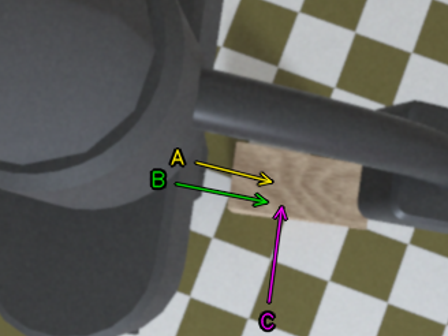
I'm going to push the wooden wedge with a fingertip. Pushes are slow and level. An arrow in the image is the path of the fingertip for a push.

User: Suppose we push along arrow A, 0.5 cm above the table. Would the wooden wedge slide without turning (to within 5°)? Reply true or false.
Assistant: true
